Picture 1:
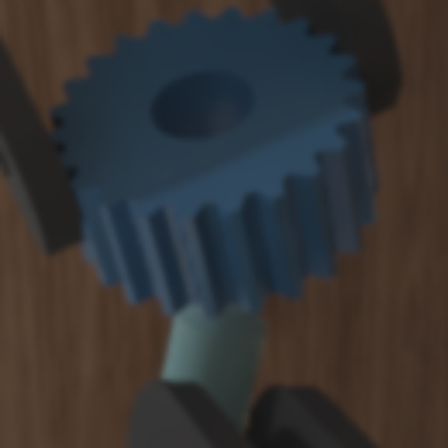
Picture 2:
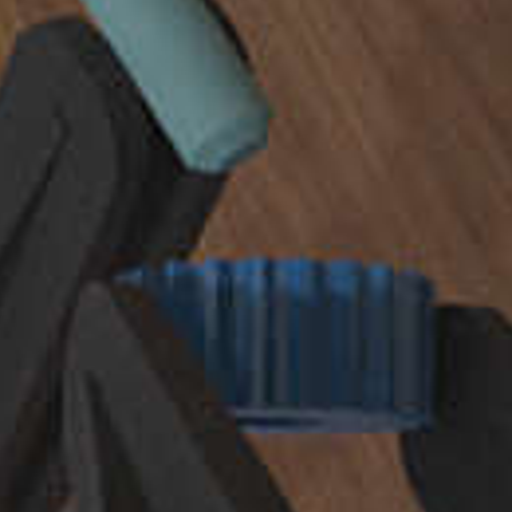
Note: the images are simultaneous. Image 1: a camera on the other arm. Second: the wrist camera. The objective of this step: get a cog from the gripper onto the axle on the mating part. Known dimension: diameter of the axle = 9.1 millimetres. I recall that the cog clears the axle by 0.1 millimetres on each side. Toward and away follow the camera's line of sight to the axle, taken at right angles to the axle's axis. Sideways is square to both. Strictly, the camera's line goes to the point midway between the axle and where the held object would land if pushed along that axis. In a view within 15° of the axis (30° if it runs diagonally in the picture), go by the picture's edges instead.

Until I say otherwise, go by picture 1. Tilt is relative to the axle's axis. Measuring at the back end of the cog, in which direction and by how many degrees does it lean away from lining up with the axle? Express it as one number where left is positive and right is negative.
+18°
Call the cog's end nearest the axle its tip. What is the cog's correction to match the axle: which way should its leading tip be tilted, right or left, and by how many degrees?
Left, 18 degrees
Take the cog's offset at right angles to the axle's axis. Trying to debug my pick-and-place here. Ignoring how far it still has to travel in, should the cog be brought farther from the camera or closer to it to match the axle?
Farther
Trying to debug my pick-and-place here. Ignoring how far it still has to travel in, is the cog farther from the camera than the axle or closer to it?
Closer
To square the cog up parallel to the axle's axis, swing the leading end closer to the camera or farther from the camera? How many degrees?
25° closer
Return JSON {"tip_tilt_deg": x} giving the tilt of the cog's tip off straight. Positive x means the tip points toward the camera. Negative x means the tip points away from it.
{"tip_tilt_deg": -25}
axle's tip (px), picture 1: (225, 301)
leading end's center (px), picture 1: (227, 203)
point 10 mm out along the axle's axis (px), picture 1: (244, 203)
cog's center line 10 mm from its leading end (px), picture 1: (205, 117)
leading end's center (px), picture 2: (271, 286)
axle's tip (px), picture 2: (242, 155)
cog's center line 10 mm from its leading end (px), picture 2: (271, 404)
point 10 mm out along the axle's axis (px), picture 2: (302, 254)
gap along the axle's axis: 10.8 mm
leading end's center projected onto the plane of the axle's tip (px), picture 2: (207, 179)
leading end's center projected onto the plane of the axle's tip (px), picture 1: (206, 311)
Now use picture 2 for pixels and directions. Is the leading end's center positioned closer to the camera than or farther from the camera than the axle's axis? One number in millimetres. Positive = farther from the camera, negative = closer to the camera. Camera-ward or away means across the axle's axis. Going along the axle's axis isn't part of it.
0.6
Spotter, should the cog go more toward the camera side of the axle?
Yes
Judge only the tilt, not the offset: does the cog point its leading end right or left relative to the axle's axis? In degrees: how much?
31° right
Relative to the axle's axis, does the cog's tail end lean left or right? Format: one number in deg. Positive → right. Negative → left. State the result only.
-31
